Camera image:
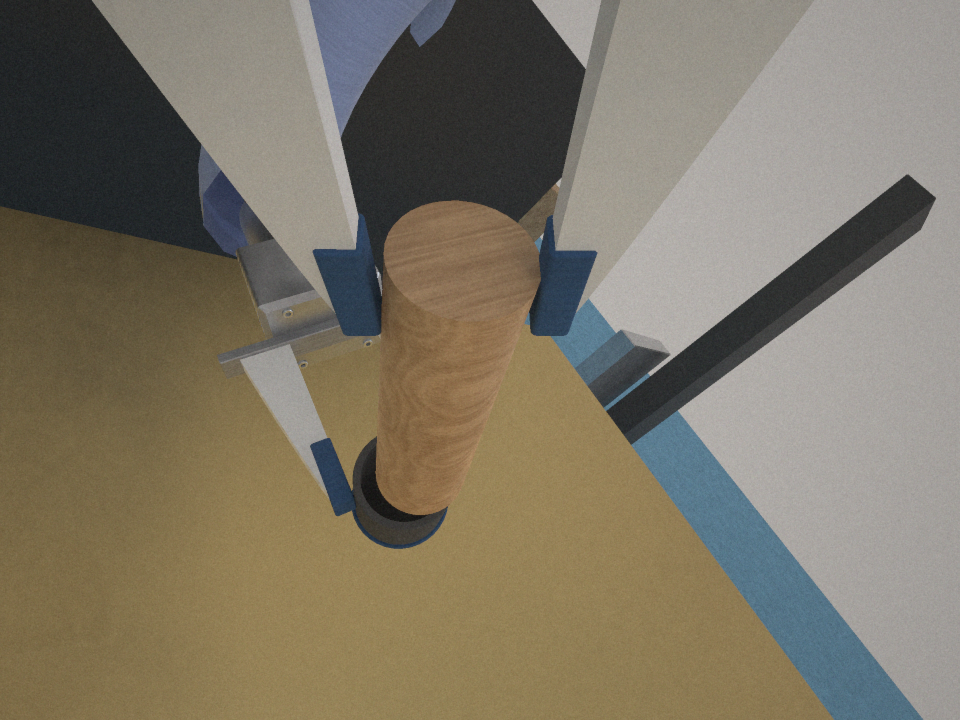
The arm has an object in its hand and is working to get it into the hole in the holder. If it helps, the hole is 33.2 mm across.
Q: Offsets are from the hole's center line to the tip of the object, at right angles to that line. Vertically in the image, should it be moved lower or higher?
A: Higher

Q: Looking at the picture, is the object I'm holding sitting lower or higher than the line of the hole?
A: lower

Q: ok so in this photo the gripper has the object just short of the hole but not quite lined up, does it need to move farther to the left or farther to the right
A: farther to the left

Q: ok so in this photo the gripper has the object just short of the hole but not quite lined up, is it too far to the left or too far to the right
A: too far to the right

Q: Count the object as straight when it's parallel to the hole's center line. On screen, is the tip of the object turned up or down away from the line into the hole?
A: down
